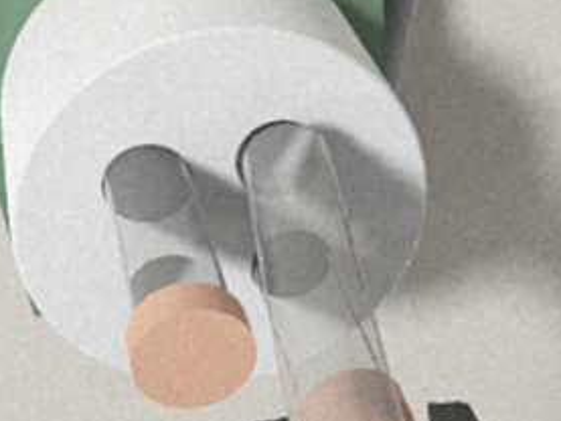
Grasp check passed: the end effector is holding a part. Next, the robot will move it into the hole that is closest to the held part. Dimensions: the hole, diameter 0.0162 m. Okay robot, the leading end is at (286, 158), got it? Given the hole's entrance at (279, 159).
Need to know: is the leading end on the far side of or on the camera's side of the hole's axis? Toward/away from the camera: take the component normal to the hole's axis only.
Camera's side
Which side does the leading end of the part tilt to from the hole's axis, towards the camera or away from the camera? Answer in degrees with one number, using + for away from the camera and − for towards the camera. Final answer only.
0
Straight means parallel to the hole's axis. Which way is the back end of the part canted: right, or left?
It's canted left.
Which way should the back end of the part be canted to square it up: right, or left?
It should be canted right.
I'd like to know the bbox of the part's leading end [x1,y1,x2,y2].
[247, 124, 325, 191]
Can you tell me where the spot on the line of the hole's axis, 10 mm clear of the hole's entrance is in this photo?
(291, 187)
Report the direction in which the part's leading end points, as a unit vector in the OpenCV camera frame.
[-0.20, -0.66, 0.73]
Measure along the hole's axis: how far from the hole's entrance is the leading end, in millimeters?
6.8 mm
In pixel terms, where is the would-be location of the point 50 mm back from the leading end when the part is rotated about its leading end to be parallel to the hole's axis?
(364, 329)
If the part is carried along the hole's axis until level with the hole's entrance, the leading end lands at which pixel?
(277, 140)
